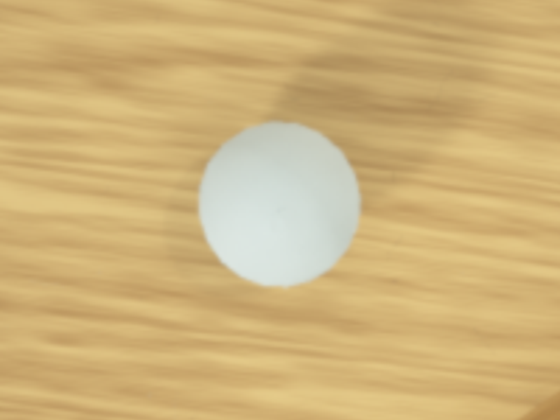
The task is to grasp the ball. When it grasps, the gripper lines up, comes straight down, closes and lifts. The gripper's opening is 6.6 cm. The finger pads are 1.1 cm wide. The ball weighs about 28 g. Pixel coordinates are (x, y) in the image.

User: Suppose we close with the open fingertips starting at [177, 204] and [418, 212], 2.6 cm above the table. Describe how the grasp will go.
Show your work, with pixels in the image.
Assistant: Way in: clear.
The fingers overlap it by 1.8 cm from their tips.
Width at the pads: 4.2 cm
Once gripped, the pads press on it about 10° from head-on.
Weight: about 28 g
Center of mass: [279, 205], 0.0 cm horizontally from the middle of where it's gripped
The pads can hold that.
Answer: It's held firmly, and lifts cleanly.
